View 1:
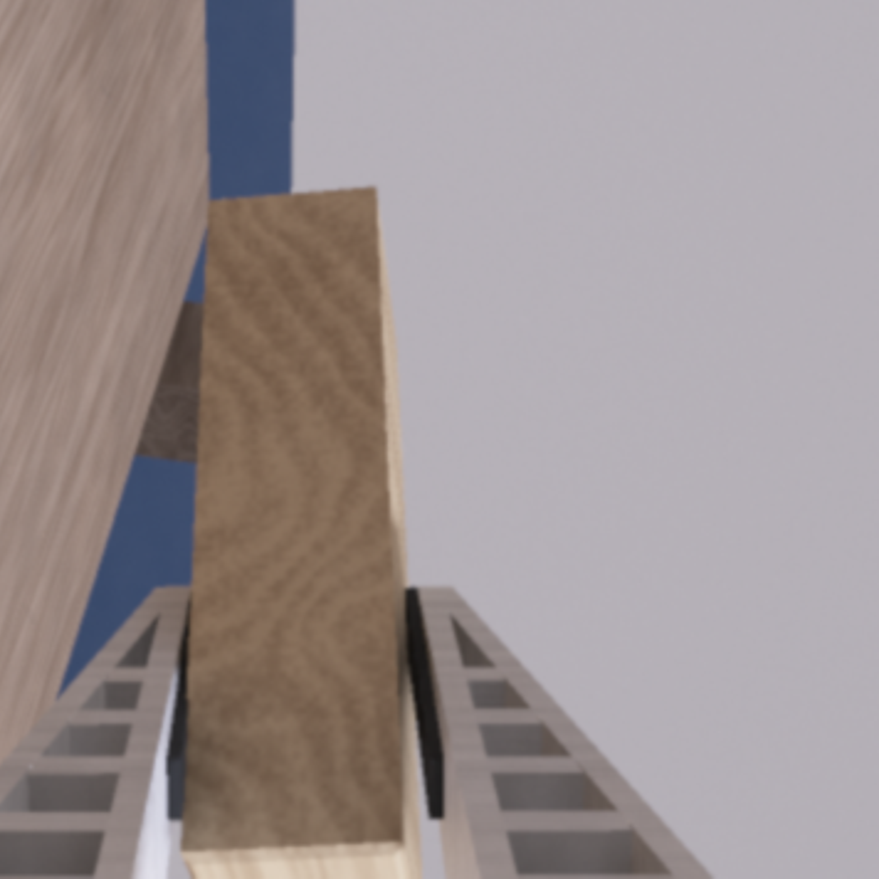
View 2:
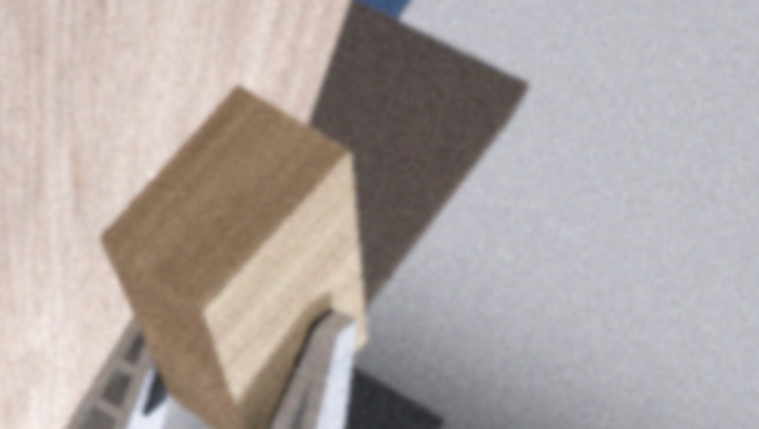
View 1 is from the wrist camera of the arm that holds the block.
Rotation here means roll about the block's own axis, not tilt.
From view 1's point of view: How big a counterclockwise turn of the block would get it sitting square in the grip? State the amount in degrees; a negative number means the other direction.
-7
